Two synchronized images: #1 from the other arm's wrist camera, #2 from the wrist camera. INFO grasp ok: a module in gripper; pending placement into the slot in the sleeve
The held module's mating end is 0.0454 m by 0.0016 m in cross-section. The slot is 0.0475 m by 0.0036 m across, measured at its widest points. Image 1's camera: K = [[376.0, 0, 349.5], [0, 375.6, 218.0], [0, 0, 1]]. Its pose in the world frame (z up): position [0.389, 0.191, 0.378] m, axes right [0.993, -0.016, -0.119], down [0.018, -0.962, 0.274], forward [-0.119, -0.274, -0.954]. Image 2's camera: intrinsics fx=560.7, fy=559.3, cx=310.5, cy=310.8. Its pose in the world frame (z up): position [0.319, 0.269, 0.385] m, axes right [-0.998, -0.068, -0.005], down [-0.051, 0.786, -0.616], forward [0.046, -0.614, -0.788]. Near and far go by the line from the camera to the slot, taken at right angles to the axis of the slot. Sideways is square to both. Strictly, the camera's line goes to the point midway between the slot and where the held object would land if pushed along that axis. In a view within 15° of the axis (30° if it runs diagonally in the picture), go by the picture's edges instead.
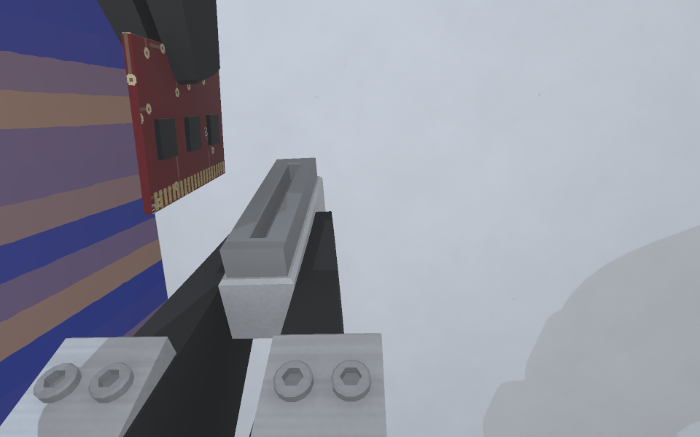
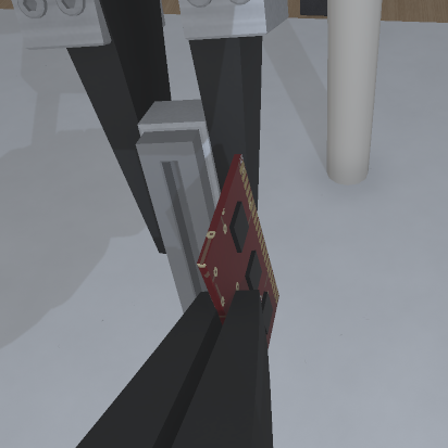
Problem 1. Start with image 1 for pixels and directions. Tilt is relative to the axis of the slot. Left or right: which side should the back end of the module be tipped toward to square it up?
Left

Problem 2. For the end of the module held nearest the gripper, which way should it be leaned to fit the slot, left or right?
left

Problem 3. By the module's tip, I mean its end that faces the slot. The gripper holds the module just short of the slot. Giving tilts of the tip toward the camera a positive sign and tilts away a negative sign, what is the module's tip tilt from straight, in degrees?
+9°

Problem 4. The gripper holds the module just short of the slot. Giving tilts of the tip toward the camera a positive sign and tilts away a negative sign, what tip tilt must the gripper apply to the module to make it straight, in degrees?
-9°

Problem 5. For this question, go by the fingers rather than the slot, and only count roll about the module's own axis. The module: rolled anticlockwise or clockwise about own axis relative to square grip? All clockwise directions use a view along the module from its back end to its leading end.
anticlockwise
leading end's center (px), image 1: (194, 189)
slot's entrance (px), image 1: (279, 192)
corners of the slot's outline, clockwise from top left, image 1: (288, 163), (299, 162), (265, 236), (248, 237)
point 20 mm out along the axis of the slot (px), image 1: (267, 117)
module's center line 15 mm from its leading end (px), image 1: (188, 128)
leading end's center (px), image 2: (259, 233)
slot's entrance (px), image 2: (190, 248)
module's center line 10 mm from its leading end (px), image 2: (252, 263)
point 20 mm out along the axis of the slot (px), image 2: (171, 296)
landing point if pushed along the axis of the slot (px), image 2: (262, 223)
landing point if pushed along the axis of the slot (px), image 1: (198, 205)
